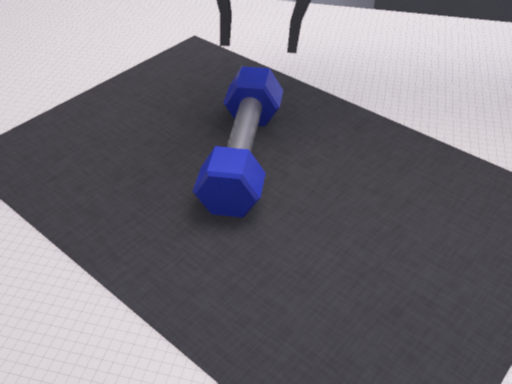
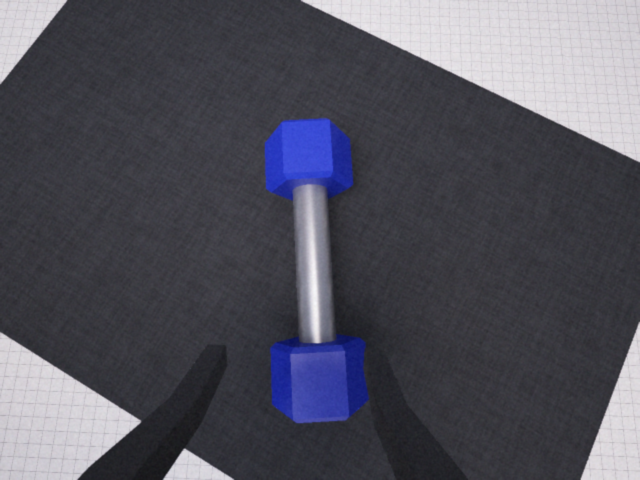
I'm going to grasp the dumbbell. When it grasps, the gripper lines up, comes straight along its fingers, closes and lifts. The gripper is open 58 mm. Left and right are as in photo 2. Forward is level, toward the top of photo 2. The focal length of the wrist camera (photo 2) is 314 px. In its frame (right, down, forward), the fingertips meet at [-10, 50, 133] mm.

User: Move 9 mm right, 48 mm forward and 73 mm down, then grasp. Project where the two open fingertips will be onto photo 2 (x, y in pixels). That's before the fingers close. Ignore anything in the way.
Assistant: [274, 260] and [360, 261]

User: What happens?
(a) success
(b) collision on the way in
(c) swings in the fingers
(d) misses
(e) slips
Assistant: a
